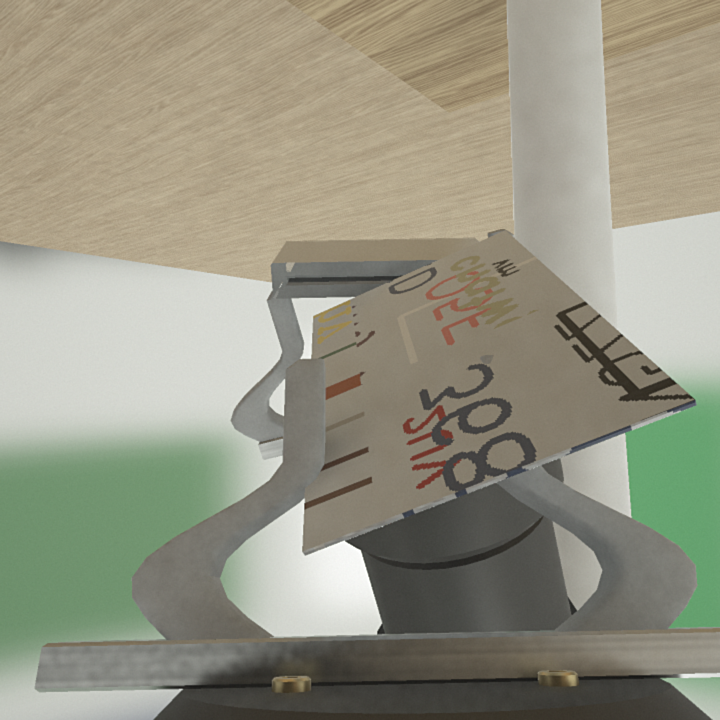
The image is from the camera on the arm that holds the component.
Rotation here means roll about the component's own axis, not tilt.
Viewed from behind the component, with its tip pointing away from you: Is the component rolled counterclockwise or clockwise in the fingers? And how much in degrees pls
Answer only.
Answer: 23.4° counterclockwise
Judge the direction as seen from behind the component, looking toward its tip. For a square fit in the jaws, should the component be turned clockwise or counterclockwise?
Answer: clockwise
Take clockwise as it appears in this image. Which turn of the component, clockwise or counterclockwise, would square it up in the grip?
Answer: clockwise
